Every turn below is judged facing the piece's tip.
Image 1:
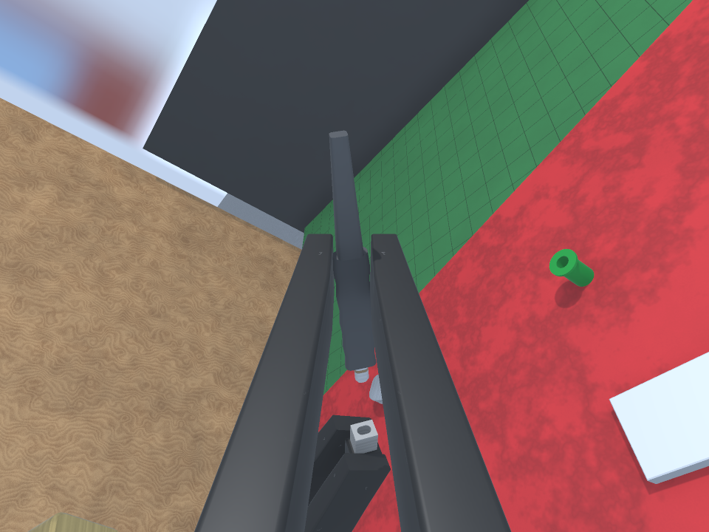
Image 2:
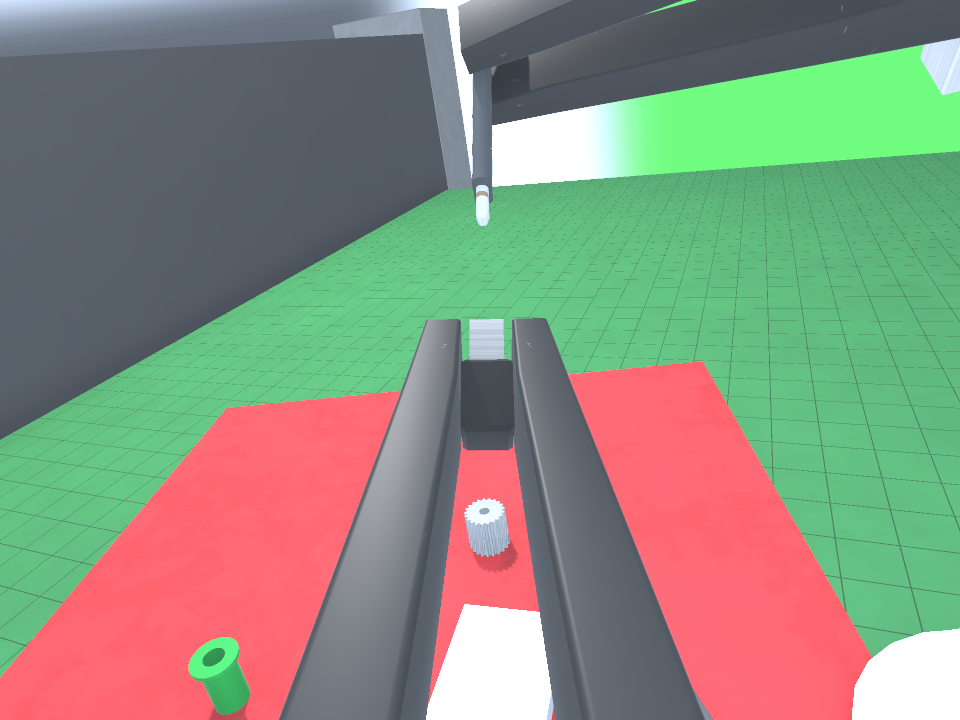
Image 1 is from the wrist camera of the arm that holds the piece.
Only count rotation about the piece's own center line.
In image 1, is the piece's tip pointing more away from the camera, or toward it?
away
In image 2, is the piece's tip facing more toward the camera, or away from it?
toward
